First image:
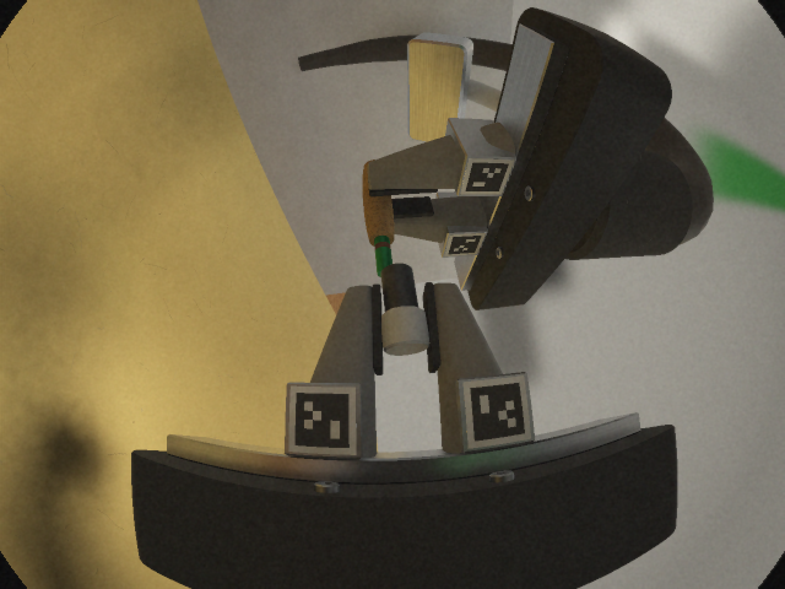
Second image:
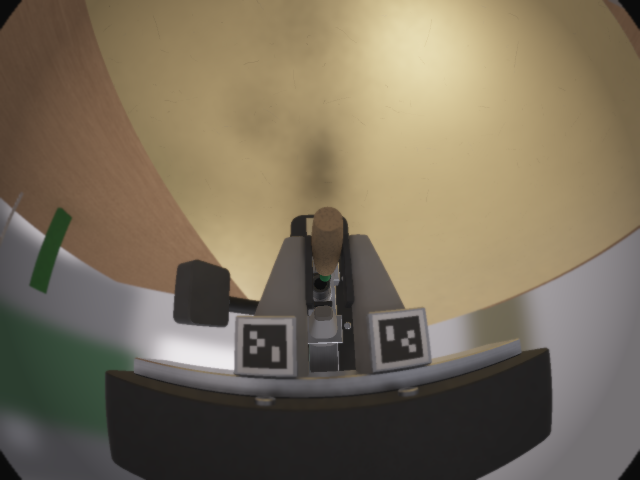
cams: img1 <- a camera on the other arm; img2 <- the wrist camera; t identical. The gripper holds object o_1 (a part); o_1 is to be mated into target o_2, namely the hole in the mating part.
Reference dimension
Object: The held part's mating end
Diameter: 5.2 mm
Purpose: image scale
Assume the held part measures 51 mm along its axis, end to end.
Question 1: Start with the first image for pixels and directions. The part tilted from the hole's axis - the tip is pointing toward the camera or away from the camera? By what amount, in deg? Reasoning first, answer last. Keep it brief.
Tip at (385, 273)
30 mm back along its center line: (377, 203)
If it were straight, that would be at (377, 203)
The difference has a component of 0.0 px away from the camera
At about 1.92 px/mm, that's 0.0 / 1.92 = 0.0 mm
Its tail end leans asin(0.0 / 30) = 0° that way
So: 0°
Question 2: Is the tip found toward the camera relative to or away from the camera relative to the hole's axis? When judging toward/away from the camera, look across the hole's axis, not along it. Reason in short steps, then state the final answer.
The first image: tip at (385, 273), hole at (396, 271)
The second image: tip at (325, 276), hole at (320, 283)
Let g be the gap along the axis, d the offset away from the first image's camera, and s the offset to the right in the first image
s ≈ -3.4 mm
In the first image it looks -0.4 mm out along the axis: 0.86 g - 0.51 d - 0.01 s = -0.4
In the second image it looks 2.2 mm across the axis (right is positive): 1.0 d - 0.02 s = 2.2
Solving: g = 0.8 mm, d = 2.1 mm
So: away
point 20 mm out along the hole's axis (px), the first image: (389, 220)
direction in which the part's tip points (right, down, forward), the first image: [0.11, 0.89, -0.44]
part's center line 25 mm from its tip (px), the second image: (326, 255)
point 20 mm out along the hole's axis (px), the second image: (320, 269)
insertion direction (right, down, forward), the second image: [0.00, 0.46, 0.89]
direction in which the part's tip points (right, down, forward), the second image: [0.00, 0.46, 0.89]
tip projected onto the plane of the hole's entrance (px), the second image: (324, 277)
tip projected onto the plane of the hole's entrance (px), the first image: (385, 276)
